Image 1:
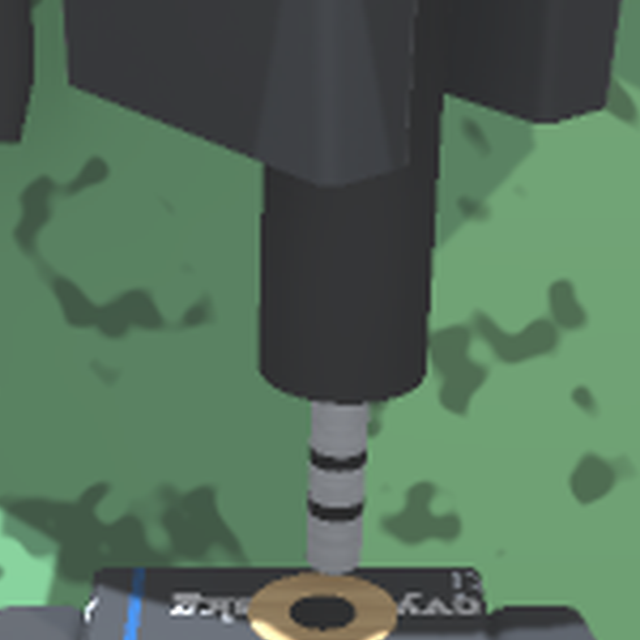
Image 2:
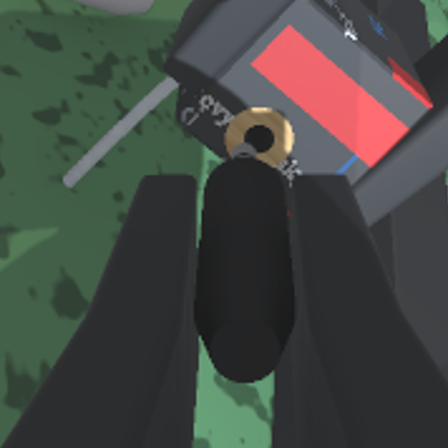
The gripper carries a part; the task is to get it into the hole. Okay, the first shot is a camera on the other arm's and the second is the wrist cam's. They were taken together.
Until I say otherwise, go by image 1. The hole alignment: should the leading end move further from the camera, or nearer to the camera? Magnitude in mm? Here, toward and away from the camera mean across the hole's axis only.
nearer, 2.4 mm
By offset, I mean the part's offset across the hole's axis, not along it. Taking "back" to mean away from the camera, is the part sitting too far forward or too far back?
too far back
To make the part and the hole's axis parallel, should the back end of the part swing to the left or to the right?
left
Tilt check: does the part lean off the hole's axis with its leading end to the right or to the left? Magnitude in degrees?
left, 2 degrees
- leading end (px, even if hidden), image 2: [243, 153]
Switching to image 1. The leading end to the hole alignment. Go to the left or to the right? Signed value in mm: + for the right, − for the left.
-0.6
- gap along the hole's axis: 2.0 mm
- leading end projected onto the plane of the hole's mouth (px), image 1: [332, 592]
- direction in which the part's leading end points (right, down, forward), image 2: [-0.02, -0.22, 0.98]
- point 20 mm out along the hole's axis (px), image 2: [263, 202]
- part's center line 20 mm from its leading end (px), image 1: [345, 275]
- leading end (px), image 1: [333, 565]
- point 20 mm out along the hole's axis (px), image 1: [325, 319]
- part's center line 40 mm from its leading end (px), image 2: [244, 299]
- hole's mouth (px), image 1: [322, 612]
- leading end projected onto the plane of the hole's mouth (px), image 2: [243, 148]
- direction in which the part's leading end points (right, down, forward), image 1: [-0.03, 0.92, 0.40]
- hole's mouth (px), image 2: [259, 139]
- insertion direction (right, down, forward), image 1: [0.00, 0.92, 0.38]
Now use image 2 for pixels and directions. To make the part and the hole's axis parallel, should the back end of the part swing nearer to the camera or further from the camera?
further
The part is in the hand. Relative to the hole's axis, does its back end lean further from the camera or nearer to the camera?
nearer
